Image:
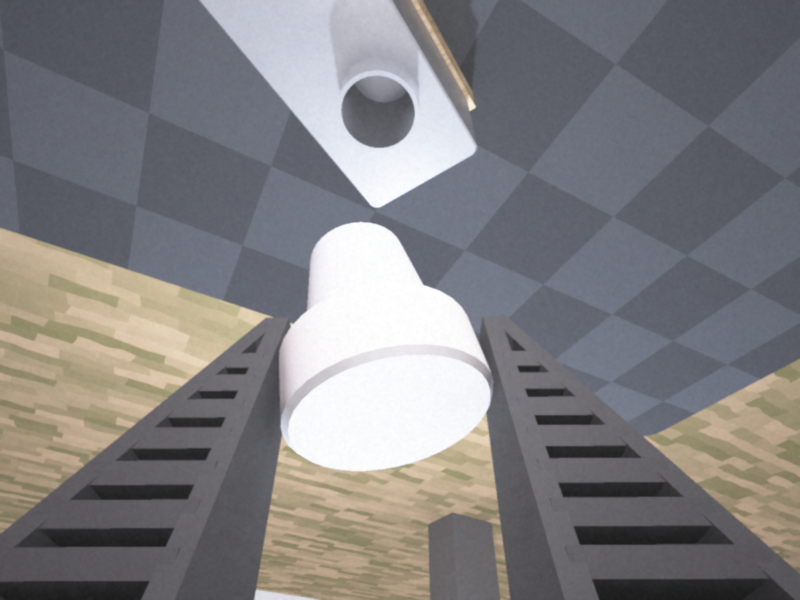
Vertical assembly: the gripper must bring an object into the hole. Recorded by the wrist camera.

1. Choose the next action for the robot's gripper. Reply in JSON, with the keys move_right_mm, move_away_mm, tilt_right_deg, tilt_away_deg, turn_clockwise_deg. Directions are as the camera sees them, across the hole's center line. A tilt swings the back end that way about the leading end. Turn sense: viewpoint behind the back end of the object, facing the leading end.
{"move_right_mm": 0.9, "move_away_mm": 1.8, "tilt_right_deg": -12, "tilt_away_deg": 3, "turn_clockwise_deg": 0}
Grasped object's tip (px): (357, 261)
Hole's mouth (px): (378, 113)
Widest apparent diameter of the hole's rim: 75 px
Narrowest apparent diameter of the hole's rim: 71 px
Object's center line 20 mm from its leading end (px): (373, 335)
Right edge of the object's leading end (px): (402, 260)
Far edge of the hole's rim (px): (374, 147)
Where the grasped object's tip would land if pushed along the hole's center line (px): (375, 107)
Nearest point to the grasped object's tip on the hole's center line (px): (361, 268)
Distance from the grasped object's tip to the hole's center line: 2.0 mm
